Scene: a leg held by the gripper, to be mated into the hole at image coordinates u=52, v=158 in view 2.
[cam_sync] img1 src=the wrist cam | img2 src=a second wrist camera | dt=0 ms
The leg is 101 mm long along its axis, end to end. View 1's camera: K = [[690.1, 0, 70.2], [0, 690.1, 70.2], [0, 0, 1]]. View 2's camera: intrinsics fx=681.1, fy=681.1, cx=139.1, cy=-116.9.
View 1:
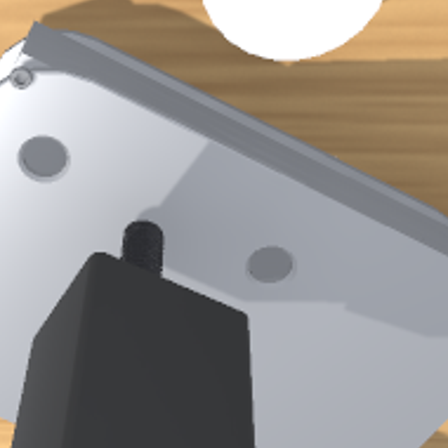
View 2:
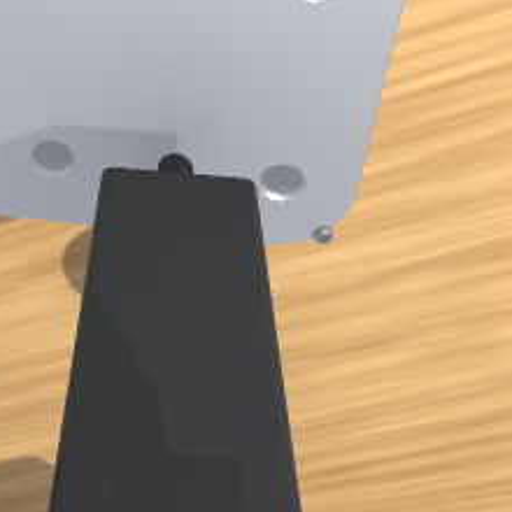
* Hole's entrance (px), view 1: (271, 268)
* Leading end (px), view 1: (143, 234)
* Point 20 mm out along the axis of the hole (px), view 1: (293, 339)
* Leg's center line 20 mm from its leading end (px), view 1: (136, 317)
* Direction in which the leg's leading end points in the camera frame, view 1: [0.15, -0.52, 0.84]
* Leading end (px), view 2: (175, 168)
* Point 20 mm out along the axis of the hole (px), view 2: (34, 233)
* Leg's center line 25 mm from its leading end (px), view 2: (174, 250)
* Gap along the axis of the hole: 3.0 mm
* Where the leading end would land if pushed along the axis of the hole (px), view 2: (175, 158)
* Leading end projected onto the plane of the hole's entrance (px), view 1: (143, 225)
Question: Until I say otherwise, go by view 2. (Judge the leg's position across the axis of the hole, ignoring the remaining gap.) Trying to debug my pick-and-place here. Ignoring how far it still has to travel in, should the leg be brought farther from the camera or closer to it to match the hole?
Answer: Farther
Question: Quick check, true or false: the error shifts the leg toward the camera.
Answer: True
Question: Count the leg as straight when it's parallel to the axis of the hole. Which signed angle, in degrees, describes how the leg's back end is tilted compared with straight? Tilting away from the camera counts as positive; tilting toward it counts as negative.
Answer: -11°
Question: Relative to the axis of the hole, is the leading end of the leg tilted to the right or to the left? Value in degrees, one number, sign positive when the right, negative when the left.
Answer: 1
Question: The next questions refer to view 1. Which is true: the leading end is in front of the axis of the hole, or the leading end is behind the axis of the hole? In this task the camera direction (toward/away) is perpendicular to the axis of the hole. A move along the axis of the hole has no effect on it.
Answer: In front
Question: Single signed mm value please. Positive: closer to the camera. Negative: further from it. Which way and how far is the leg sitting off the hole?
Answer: 14.5
